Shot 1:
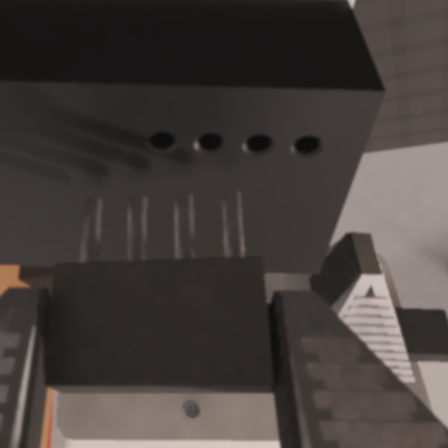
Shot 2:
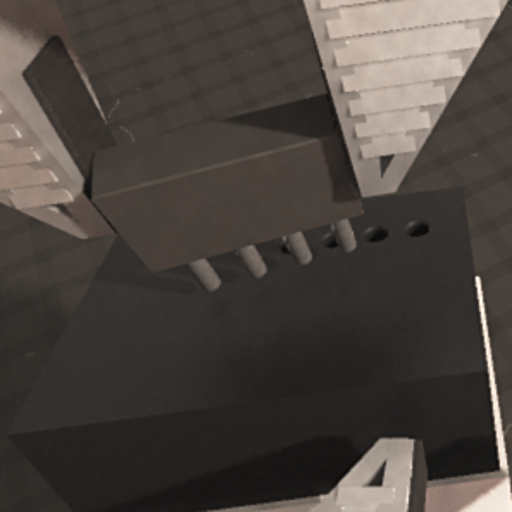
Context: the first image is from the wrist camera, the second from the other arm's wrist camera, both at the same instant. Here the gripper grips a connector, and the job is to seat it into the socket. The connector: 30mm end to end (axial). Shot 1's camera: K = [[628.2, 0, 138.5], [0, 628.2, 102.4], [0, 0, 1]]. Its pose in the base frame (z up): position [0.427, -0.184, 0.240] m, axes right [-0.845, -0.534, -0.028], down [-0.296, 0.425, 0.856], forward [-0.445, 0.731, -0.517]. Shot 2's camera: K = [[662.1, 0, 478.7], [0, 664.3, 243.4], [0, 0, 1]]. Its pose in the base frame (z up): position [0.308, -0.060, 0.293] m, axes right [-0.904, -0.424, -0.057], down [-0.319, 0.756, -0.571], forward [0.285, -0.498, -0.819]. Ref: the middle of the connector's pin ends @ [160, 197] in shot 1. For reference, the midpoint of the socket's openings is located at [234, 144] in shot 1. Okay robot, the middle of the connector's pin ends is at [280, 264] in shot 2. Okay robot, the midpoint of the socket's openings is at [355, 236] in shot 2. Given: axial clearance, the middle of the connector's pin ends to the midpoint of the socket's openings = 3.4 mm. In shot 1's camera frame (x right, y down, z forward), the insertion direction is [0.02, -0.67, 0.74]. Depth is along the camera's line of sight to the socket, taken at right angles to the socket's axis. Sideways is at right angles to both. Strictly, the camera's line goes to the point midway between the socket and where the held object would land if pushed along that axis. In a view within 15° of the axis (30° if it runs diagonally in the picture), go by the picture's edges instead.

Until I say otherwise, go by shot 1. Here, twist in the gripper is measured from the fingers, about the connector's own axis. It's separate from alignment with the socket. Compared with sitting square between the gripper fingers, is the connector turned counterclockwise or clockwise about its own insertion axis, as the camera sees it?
Counterclockwise

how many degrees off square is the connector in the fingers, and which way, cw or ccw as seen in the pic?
9.0° ccw

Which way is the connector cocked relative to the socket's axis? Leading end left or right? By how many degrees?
1.5 degrees right

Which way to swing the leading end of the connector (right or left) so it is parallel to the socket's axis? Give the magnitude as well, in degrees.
1.5 degrees left

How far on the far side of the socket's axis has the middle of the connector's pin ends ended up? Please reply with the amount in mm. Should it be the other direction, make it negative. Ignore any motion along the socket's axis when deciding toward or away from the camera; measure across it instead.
8

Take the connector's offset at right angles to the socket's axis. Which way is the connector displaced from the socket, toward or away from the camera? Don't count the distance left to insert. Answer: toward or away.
away

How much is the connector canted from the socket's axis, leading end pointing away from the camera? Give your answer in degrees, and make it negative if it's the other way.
-17.0

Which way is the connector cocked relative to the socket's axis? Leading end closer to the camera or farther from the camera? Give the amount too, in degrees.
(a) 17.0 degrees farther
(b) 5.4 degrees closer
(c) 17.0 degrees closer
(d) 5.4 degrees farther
c

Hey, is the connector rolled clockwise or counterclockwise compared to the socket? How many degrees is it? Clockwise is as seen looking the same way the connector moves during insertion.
11.0 degrees counterclockwise

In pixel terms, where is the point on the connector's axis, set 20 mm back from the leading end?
[160, 316]

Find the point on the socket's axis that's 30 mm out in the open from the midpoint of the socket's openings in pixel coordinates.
[254, 310]

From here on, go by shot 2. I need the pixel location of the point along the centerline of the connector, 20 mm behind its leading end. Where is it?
[241, 191]

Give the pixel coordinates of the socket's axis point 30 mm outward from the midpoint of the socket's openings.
[317, 90]

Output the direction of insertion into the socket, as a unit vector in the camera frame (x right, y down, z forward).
[0.09, 0.78, 0.62]

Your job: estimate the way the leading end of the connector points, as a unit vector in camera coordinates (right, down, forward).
[0.05, 0.57, 0.82]

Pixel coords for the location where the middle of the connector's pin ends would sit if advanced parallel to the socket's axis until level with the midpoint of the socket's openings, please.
[285, 278]

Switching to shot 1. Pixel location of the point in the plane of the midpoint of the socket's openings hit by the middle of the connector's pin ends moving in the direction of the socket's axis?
[160, 182]

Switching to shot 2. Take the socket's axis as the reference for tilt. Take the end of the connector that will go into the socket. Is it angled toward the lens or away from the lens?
Away from the lens

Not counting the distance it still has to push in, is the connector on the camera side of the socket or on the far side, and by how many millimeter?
On the camera side, 6 mm.

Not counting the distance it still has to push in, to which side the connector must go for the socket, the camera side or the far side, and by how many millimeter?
To the far side, 6 mm.
